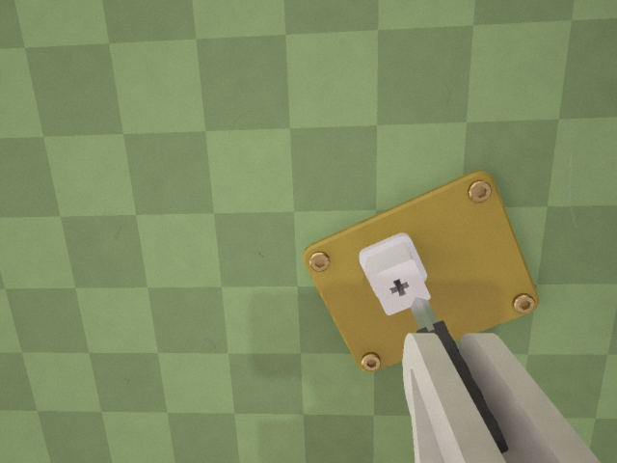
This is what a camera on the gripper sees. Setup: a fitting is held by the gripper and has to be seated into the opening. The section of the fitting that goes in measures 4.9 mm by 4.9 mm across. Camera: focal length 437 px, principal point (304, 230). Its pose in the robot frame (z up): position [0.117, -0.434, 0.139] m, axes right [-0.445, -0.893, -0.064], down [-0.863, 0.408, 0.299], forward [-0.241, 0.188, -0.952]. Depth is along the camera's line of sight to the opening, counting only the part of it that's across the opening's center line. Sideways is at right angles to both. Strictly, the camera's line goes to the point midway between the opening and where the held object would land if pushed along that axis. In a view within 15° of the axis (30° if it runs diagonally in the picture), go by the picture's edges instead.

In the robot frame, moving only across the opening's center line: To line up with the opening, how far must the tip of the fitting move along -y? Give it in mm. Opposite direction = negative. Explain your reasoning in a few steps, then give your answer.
Move right ≈ -3.4 mm, along [-0.07, -1.00, 0.00]
Move to the far side ≈ -1.1 mm, along [-1.00, 0.07, 0.00]
y: -3.4 × -1.0 + -1.1 × 0.07 = 3.3 mm
Final answer: -3.3
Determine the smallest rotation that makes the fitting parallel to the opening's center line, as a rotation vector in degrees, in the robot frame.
[-1, 6, 0]
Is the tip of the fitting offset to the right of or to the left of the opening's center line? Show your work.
Tip at (417, 300), opening at (399, 288)
Gap along the axis ≈ 8.0 mm
Pushed straight in, it lands at (412, 287)
Its miss has a component of 11.9 px right
Scale that way ≈ 3.55 px/mm
Offset = 11.9 / 3.55 = 3.4 mm
Final answer: Right
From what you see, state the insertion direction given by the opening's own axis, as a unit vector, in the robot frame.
[0.00, 0.00, -1.00]
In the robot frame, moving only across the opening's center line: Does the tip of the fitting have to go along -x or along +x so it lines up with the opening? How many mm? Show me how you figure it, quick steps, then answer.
Move right ≈ -3.4 mm, along [-0.07, -1.00, 0.00]
Move to the far side ≈ -1.1 mm, along [-1.00, 0.07, 0.00]
x: -3.4 × -0.07 + -1.1 × -1.0 = 1.3 mm
Final answer: +x, 1.3 mm
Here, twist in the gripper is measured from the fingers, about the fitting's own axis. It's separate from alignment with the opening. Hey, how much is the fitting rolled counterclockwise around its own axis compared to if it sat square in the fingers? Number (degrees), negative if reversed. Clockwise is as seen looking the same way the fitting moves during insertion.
27
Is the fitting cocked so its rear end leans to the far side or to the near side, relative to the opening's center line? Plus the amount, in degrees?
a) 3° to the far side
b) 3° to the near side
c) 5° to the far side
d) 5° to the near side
c
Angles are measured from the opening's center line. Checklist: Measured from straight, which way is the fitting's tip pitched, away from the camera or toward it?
The tip is pitched 5° toward the camera.
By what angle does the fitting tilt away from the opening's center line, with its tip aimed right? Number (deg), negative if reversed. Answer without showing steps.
-2
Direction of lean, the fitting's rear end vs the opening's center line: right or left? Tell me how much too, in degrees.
Right, 2°
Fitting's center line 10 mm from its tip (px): (427, 321)
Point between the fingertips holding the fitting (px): (442, 350)
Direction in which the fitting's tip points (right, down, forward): [0.00, -0.37, 0.93]
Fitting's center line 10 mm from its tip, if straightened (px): (424, 318)
